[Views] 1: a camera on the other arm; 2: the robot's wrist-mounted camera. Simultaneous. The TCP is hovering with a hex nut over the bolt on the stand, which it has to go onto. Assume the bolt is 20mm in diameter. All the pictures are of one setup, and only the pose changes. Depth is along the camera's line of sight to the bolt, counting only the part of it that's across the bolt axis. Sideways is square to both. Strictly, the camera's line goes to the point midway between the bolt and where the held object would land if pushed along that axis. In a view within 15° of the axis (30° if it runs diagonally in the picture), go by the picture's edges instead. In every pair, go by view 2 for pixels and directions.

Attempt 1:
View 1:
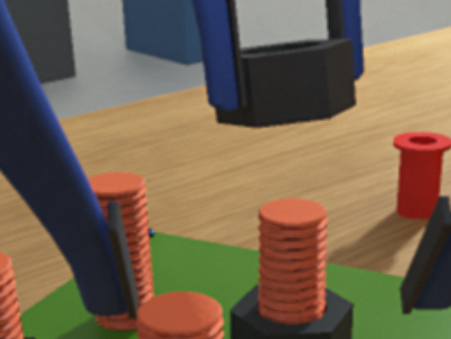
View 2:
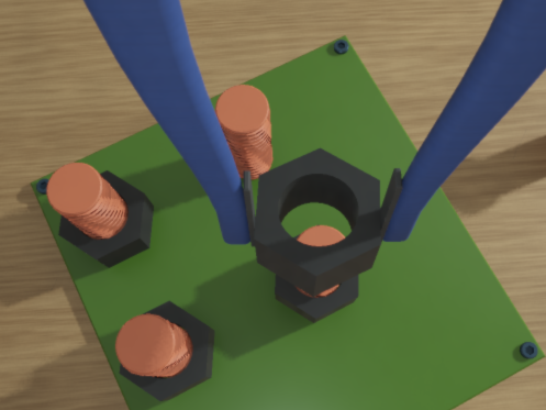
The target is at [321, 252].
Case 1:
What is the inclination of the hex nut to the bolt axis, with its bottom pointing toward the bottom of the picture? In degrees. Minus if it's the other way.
9

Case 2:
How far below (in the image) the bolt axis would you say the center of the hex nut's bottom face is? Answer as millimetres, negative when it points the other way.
1.5

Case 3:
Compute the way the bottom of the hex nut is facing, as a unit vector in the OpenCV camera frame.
[0.00, 0.40, 0.92]

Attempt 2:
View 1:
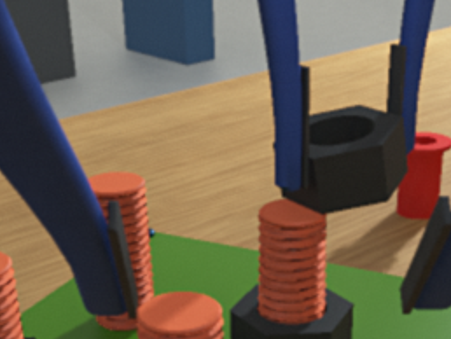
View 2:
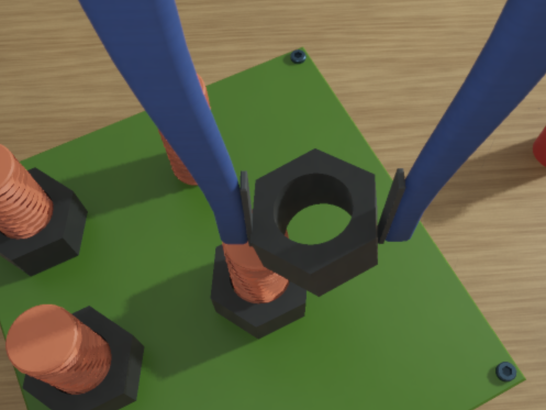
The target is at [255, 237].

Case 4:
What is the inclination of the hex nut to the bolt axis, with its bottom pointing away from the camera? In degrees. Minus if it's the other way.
-2

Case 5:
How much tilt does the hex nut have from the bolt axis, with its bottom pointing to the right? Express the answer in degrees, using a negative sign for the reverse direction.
10

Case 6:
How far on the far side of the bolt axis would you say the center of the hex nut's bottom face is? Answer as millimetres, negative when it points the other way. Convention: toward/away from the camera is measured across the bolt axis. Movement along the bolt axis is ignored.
-0.8

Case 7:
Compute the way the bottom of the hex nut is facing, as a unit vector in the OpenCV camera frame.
[0.17, 0.43, 0.89]

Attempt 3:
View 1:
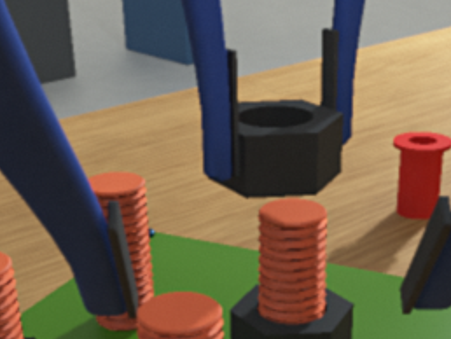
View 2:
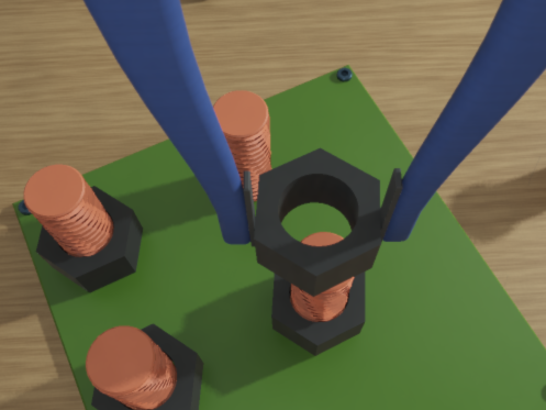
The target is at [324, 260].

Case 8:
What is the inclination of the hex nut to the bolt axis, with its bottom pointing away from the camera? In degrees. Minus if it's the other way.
0

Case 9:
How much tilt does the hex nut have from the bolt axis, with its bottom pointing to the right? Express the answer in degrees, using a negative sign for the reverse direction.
0

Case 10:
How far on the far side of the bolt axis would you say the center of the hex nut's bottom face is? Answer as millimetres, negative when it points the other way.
3.5

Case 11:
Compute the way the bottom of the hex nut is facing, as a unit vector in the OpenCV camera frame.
[0.00, 0.40, 0.92]

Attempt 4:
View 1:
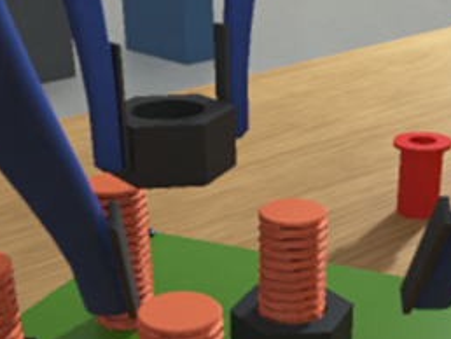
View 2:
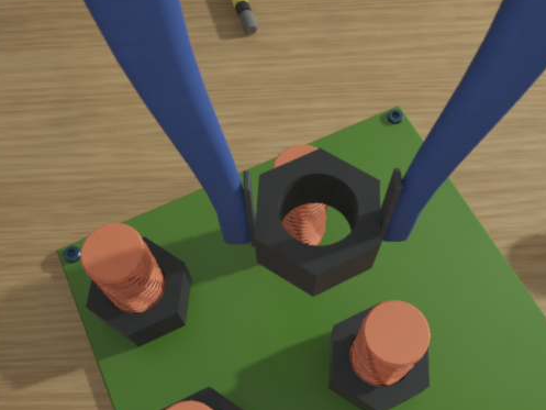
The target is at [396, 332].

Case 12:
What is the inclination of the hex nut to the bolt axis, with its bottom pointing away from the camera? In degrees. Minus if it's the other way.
-1

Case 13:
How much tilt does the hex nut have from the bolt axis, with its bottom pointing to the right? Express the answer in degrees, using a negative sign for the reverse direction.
0

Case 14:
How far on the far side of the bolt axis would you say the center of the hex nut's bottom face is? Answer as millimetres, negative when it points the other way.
15.7

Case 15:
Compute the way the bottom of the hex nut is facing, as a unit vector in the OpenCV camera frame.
[-0.01, 0.41, 0.91]
